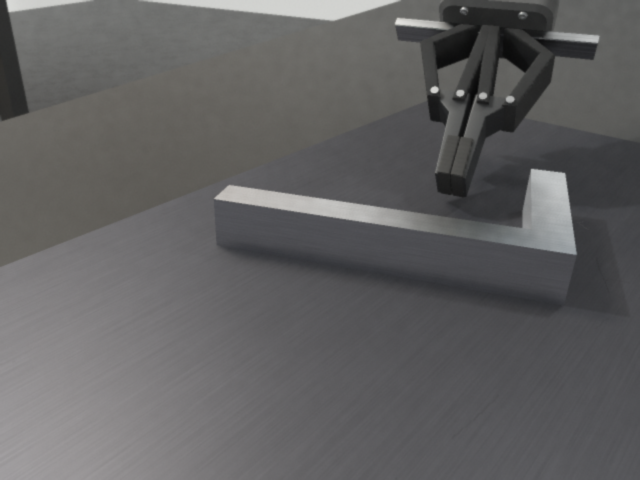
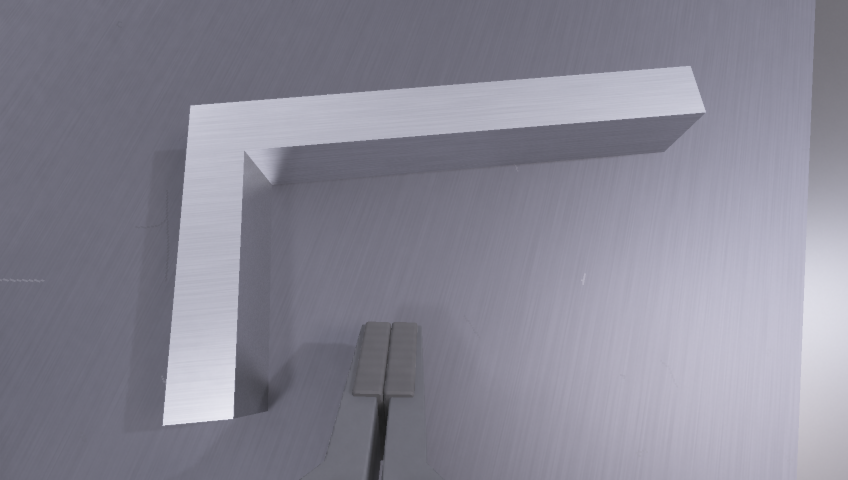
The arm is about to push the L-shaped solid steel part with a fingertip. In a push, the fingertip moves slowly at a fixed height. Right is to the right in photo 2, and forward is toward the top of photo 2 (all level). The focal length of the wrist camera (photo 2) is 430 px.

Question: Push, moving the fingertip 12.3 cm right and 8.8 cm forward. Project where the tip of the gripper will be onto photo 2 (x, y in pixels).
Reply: (742, 98)

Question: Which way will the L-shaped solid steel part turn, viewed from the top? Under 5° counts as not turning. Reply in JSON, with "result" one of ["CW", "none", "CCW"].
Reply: {"result": "none"}
